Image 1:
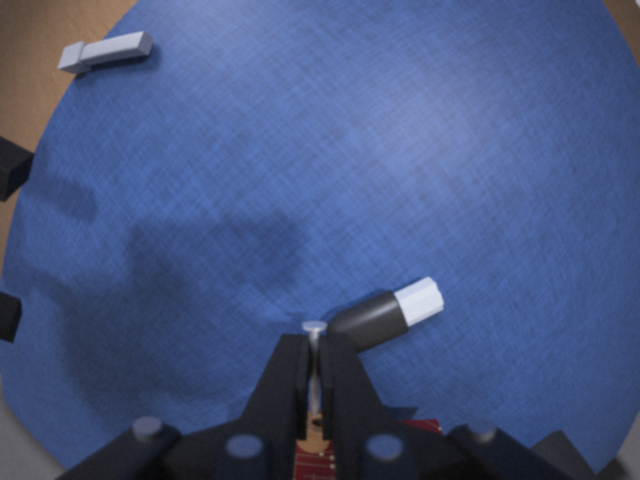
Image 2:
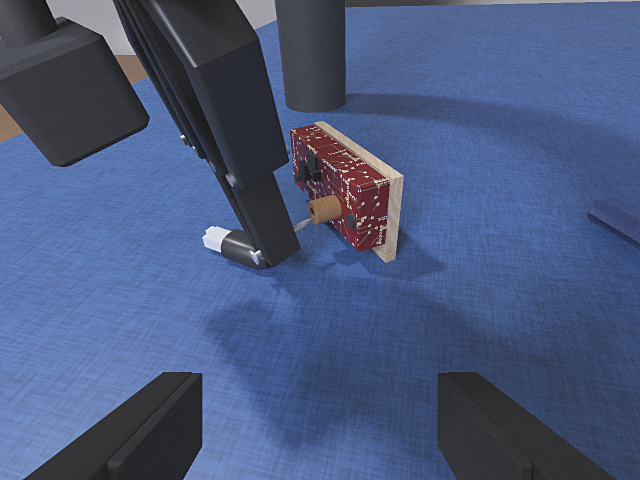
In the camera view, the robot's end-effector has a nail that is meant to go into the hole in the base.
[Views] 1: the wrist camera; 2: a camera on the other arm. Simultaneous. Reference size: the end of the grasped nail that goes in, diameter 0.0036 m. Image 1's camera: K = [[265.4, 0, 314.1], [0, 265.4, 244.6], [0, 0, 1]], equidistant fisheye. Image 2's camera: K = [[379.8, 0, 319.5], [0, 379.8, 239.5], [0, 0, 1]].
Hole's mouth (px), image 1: [318, 420]
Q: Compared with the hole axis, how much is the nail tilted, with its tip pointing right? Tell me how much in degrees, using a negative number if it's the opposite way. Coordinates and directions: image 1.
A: 12
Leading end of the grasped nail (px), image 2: [313, 217]
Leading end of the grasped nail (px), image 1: [314, 416]
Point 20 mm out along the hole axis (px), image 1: [330, 382]
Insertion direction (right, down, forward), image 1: [-0.17, 0.96, 0.22]
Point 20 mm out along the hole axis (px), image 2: [275, 224]
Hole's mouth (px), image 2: [312, 213]
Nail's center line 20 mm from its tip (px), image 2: [281, 239]
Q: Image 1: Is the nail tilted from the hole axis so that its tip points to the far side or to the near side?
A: Near side
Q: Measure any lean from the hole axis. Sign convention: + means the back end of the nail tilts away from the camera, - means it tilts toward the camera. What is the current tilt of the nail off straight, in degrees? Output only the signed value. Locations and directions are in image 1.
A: +11
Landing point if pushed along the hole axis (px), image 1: [314, 416]
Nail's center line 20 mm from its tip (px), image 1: [314, 370]
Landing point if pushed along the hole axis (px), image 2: [313, 217]
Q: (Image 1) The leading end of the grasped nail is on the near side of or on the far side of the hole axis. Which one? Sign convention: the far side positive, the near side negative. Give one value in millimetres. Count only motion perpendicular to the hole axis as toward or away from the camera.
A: 1
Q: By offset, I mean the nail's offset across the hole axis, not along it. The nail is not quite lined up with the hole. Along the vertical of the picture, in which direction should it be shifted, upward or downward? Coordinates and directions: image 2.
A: Upward
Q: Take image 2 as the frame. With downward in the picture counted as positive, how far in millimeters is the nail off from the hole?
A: +2 mm
